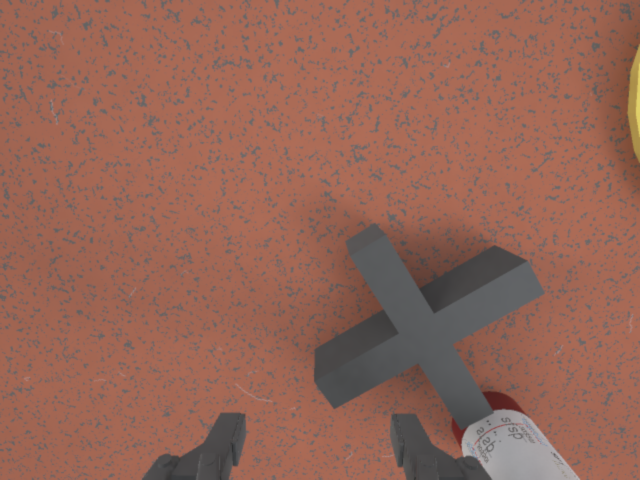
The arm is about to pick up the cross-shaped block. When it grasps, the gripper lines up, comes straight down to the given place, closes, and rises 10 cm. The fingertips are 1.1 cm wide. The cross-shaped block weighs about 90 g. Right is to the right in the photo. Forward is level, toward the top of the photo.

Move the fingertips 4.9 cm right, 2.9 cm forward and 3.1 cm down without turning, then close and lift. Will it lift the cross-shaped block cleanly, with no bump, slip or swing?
Yes.

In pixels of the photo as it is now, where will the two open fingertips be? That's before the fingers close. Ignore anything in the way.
[356, 325] and [479, 326]

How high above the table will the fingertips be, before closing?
1.5 cm
